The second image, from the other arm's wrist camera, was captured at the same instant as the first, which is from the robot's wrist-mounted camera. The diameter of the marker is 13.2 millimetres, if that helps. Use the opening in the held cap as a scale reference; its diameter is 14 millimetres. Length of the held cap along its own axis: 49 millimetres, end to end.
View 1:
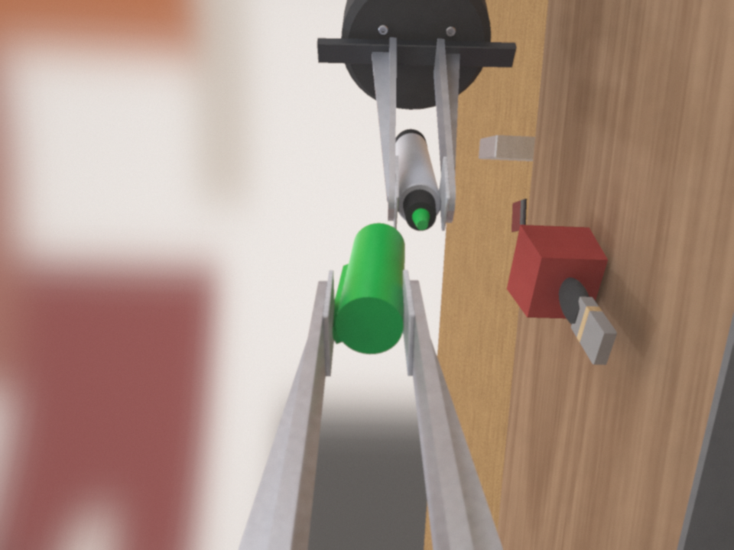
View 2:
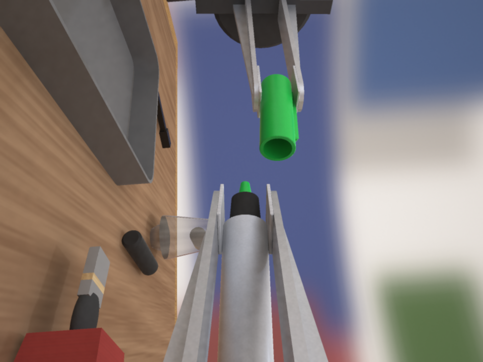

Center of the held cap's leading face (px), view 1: (379, 246)
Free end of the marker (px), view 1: (422, 225)
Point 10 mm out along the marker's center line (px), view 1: (423, 236)
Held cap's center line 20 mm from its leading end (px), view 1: (375, 274)
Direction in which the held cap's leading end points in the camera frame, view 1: [0.07, -0.46, 0.88]
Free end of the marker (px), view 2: (245, 184)
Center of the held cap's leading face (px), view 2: (277, 148)
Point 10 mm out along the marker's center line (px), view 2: (245, 167)
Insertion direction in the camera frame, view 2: [0.00, 0.77, -0.64]
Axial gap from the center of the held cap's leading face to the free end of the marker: 21 mm
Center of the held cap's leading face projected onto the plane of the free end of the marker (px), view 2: (280, 183)
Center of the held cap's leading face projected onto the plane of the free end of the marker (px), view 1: (379, 222)

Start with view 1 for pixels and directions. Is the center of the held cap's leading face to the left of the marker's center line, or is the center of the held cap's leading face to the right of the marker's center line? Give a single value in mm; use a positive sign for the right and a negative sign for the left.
-16

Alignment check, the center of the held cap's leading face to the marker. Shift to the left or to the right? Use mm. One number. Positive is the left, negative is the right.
-16

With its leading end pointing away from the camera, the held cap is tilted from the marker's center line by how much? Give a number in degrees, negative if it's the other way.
0

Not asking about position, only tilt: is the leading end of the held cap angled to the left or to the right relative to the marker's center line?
Right

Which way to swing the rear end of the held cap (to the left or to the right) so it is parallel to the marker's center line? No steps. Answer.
Right

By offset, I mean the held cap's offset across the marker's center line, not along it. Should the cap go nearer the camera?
No

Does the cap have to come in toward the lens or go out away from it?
out

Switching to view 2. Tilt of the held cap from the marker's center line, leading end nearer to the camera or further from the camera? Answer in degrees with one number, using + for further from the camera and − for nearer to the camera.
0

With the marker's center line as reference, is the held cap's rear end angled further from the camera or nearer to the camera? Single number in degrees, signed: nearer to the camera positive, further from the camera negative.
0

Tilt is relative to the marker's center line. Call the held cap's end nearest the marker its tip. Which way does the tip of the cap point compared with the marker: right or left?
Left

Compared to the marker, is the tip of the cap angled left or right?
Left.

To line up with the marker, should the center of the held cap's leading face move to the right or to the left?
Left

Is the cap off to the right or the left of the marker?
It's off to the right.
